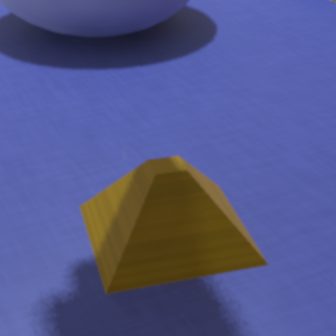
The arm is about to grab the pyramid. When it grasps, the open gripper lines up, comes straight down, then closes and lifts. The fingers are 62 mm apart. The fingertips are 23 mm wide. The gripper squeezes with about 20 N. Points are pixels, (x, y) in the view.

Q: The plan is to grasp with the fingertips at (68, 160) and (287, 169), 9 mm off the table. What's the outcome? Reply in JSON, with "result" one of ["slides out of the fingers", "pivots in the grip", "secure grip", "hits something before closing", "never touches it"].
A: {"result": "slides out of the fingers"}
